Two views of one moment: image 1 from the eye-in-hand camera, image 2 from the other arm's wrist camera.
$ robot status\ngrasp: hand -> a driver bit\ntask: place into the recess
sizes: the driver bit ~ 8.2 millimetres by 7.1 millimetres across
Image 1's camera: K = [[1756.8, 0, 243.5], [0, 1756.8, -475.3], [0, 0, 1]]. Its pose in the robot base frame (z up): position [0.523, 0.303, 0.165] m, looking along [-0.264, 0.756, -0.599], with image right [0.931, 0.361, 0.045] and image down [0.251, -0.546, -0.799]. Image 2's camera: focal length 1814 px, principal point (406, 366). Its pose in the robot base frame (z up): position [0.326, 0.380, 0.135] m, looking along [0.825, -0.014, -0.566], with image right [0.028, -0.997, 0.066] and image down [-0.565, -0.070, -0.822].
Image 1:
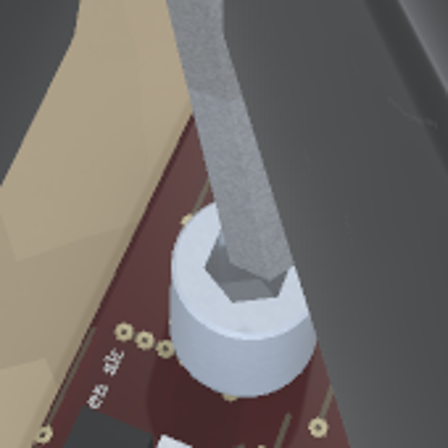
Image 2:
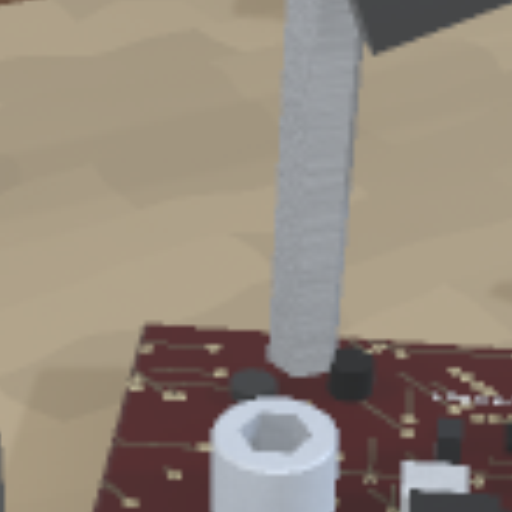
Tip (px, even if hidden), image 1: (269, 242)
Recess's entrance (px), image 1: (248, 262)
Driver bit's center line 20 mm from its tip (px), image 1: (239, 104)
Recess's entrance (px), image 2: (275, 432)
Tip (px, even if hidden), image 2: (302, 356)
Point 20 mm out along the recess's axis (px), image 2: (280, 288)
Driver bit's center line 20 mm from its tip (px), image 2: (311, 225)
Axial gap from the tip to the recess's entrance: 9.3 mm
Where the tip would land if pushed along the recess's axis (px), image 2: (299, 421)
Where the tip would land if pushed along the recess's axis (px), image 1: (264, 296)
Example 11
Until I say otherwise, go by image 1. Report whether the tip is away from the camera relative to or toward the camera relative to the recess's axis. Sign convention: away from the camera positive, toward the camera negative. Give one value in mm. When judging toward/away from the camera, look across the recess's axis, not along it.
-3.2
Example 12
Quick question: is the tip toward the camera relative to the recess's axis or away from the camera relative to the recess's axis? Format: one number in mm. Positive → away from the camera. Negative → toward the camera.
-3.2
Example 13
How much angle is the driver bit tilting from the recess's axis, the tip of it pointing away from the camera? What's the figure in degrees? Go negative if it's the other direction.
-1
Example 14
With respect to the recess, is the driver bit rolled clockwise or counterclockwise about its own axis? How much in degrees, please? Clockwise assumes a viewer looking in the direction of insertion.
21° counterclockwise
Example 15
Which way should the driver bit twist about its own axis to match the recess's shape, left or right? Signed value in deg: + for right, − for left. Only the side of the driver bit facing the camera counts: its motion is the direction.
-21
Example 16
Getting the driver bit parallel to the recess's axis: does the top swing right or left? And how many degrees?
11° right
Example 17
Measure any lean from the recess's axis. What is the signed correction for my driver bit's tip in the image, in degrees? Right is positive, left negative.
-11°
